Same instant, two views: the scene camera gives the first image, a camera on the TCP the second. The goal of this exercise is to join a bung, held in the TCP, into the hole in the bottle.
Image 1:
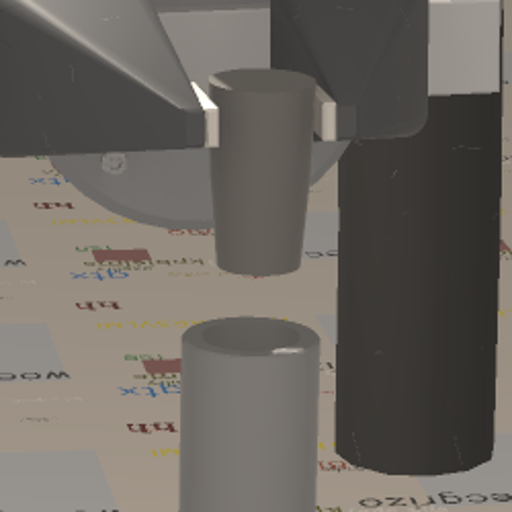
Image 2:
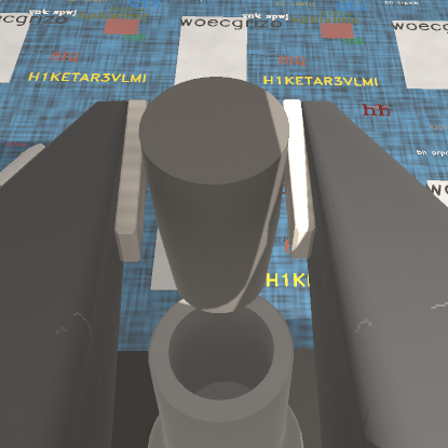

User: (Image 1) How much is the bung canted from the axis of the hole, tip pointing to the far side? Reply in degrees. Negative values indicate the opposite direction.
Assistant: 0
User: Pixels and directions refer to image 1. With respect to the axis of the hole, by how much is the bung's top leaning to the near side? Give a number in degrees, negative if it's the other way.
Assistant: 0
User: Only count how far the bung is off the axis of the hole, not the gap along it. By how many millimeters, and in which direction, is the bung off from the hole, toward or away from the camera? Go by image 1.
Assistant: 6 mm toward the camera
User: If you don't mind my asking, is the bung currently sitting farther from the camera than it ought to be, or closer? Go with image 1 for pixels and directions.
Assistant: closer
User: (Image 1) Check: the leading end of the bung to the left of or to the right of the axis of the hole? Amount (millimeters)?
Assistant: 1 mm right
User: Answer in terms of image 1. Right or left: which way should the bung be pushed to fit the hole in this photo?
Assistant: It should be pushed to the left.
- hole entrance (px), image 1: (251, 336)
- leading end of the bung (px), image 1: (258, 264)
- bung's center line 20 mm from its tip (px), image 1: (260, 153)
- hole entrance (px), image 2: (221, 348)
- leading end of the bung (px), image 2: (220, 271)
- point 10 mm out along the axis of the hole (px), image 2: (220, 319)
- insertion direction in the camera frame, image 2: [-0.04, 0.67, 0.74]
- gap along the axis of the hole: 15 mm
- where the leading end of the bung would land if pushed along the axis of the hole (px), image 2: (222, 318)
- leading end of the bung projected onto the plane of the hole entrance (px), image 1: (256, 345)
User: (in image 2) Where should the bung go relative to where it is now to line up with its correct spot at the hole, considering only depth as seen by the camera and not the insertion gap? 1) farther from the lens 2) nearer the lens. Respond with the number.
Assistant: 2
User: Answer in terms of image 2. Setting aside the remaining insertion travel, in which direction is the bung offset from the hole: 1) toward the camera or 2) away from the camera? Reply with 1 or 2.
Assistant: 2
